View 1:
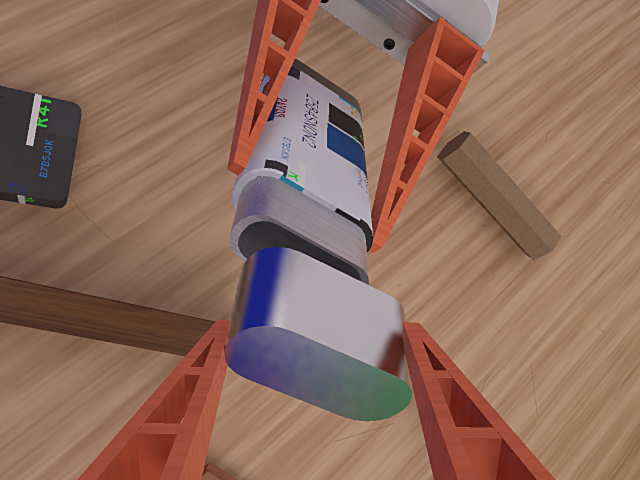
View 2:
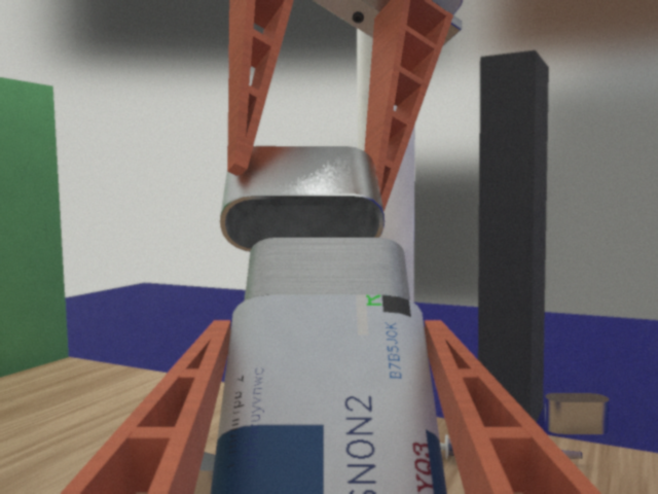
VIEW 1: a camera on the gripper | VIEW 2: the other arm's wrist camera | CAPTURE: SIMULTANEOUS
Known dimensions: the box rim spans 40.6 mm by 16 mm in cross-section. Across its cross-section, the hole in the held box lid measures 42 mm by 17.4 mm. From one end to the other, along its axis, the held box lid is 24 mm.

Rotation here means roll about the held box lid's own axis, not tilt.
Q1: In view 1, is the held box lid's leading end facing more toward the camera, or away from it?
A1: away
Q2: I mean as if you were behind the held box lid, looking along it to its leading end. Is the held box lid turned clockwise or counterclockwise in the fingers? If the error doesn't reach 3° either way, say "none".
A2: clockwise
